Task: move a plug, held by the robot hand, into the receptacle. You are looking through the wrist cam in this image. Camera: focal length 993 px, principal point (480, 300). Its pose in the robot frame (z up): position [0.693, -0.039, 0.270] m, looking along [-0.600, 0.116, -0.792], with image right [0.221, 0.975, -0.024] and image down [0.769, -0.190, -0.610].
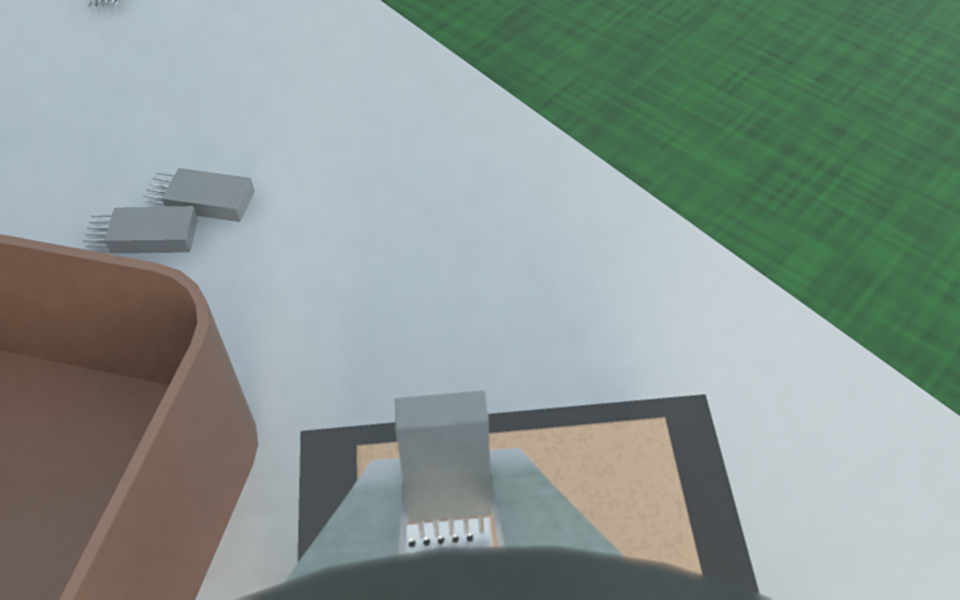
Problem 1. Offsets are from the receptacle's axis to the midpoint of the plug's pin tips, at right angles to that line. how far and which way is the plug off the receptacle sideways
2.2 mm right
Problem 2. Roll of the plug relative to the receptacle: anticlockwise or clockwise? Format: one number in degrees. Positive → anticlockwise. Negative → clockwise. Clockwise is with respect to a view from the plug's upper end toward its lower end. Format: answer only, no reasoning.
0
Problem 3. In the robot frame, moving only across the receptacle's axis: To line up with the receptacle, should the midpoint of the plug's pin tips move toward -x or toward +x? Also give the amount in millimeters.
1.1 mm +x
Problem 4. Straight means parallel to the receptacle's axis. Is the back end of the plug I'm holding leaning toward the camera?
No.
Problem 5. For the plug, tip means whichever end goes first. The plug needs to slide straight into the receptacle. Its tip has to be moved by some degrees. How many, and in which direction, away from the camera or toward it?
8 degrees, away from the camera.
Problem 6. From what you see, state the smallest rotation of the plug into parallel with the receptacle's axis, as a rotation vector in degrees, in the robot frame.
[1, 8, 0]
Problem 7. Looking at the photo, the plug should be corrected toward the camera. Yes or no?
Yes
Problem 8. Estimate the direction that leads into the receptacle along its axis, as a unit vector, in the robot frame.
[0.00, 0.00, -1.00]
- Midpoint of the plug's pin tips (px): (451, 527)
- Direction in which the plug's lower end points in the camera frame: [0.03, 0.71, 0.70]
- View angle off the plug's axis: 33 degrees
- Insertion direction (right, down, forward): [0.02, 0.61, 0.79]
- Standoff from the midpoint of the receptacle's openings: 4.7 mm
